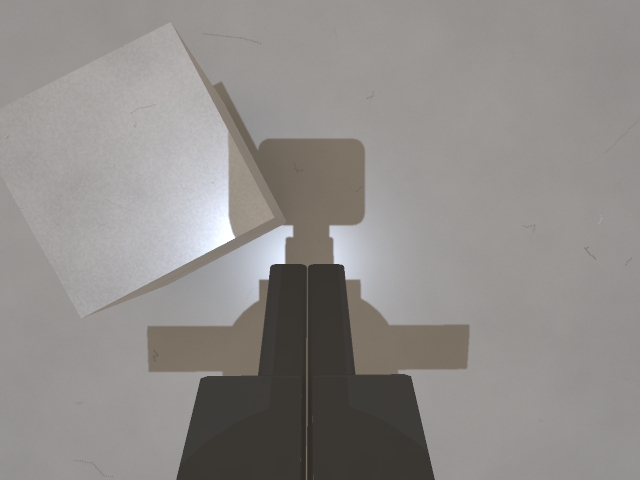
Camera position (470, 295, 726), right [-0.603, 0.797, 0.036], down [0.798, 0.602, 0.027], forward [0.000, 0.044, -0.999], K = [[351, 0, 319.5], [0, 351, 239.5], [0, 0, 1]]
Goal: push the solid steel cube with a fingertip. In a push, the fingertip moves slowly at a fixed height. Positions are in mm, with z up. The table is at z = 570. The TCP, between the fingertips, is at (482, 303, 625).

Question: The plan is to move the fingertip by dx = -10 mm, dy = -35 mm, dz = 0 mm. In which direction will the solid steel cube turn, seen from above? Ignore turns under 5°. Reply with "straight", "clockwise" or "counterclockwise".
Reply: counterclockwise

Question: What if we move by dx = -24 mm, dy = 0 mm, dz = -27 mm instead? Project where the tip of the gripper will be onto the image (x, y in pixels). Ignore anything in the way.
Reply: (346, 217)

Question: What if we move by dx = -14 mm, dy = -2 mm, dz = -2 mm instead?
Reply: (330, 237)

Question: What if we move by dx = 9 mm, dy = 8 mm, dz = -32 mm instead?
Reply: (310, 298)

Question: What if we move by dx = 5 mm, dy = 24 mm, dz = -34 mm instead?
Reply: (348, 312)
